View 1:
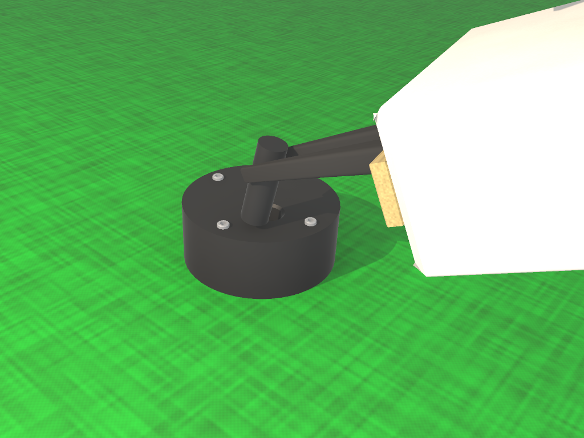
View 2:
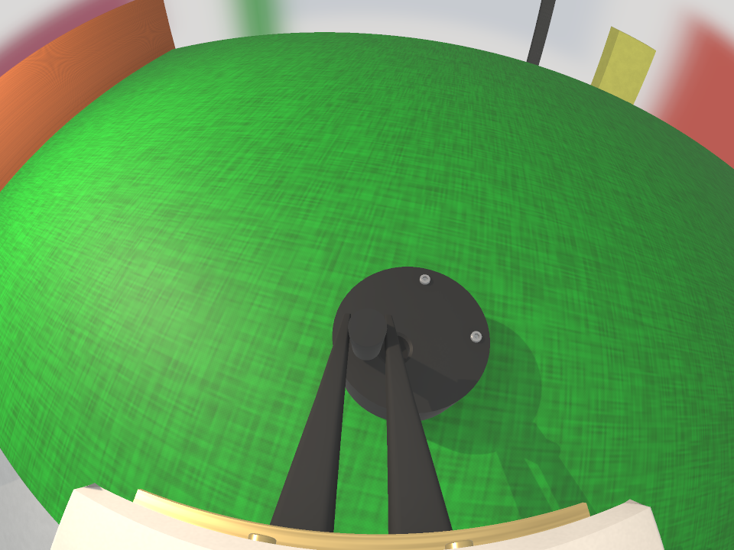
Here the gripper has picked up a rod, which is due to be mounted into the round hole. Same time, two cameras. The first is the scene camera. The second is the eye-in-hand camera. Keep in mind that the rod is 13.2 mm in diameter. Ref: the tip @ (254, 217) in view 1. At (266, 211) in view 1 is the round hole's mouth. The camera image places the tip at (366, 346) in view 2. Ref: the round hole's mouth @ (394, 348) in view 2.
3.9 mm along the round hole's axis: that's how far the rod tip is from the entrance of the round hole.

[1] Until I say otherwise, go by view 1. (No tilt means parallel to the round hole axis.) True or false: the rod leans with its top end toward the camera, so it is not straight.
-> True

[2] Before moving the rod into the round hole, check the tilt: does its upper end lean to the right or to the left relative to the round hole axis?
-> Right

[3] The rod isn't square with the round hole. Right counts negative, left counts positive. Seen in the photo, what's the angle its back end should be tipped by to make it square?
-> 10°

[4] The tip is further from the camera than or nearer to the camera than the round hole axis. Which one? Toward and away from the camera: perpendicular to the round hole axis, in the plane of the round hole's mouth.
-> Nearer

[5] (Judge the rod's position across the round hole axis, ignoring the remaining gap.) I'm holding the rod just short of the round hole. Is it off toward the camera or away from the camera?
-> It's off toward the camera.
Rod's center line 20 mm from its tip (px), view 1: (263, 181)
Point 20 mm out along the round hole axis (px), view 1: (268, 174)
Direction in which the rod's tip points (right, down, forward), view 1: [-0.23, 0.79, 0.57]
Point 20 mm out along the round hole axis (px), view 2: (398, 331)
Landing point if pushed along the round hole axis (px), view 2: (366, 349)
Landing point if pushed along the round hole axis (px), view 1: (254, 224)

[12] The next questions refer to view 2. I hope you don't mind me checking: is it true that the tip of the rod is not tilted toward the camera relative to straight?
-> Yes

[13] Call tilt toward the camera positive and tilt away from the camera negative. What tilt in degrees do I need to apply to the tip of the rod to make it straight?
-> +12°
